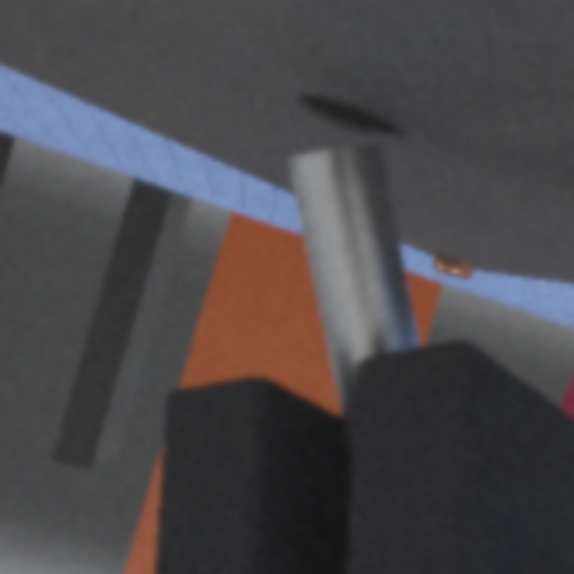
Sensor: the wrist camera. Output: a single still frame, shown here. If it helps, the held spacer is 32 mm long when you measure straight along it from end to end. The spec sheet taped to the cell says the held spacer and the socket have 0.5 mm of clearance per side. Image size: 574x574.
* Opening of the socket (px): [352, 119]
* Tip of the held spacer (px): [334, 150]
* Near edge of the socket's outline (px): [355, 108]
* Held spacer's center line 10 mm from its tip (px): [360, 280]
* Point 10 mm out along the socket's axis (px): [315, 241]
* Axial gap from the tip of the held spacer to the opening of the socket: 3 mm
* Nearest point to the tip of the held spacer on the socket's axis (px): [340, 157]

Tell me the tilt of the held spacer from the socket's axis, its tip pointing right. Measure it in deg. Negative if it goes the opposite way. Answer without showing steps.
-29

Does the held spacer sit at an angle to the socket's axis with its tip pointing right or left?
Left

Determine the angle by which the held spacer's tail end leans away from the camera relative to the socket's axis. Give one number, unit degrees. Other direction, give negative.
9

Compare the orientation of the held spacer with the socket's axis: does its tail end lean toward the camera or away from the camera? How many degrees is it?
Away, 9°
